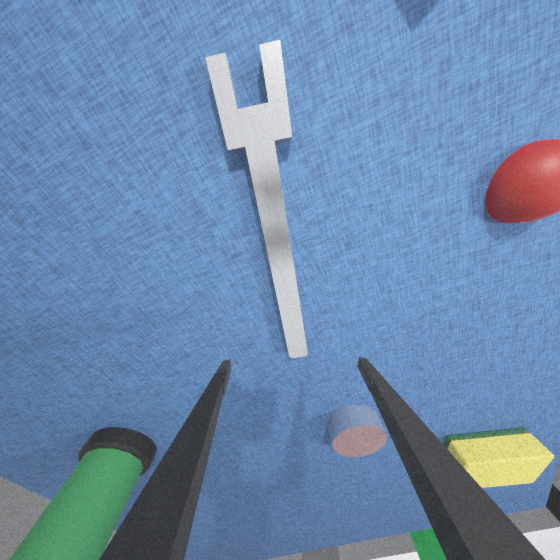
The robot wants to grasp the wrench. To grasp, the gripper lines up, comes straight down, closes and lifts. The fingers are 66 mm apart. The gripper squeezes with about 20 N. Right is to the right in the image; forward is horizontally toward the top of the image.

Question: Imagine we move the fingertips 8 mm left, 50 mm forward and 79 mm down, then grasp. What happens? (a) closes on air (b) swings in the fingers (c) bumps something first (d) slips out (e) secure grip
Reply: e

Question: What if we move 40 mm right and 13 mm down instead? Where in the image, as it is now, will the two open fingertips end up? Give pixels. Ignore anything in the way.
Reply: (305, 344) and (416, 342)

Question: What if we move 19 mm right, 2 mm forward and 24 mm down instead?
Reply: (268, 329) and (373, 328)
